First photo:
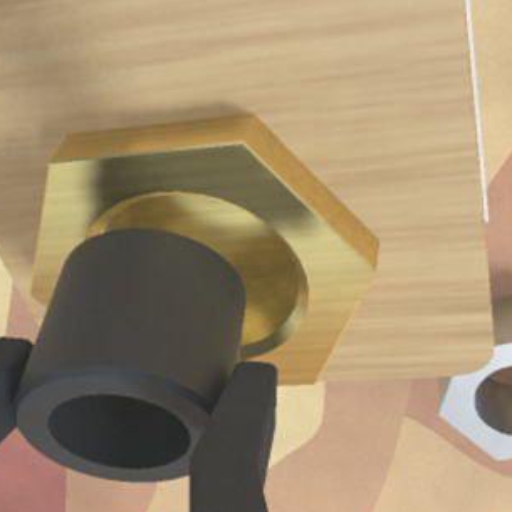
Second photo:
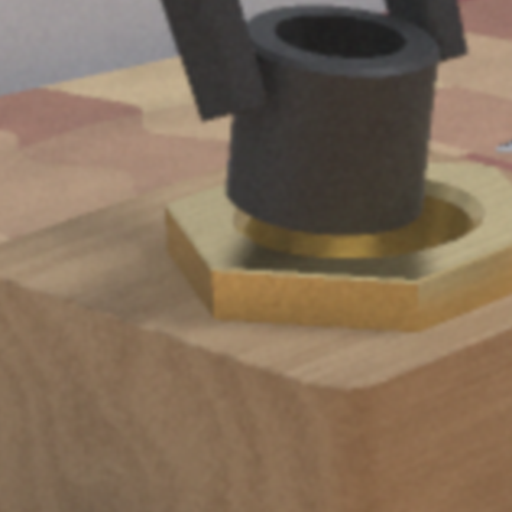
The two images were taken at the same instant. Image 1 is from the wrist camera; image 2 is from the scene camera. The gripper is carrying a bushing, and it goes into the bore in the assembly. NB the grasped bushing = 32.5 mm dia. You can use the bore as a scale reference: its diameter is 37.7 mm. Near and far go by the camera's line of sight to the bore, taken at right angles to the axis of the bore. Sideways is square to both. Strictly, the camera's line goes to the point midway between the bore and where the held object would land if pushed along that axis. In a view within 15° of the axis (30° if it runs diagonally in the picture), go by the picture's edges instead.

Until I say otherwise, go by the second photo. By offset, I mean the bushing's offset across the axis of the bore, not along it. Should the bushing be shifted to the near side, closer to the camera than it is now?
No
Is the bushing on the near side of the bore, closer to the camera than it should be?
Yes
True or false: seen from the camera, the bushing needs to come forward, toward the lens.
False
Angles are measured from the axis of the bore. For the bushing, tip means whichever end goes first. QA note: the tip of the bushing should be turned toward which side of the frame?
Right
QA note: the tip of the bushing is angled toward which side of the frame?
Left
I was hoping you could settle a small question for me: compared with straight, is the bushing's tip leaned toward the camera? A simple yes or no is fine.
No
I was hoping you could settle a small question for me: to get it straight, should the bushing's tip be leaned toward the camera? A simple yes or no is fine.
Yes
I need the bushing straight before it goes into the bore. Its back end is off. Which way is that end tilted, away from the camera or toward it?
Toward the camera.
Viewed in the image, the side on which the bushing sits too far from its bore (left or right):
Left
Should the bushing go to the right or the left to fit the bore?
It should go to the right.
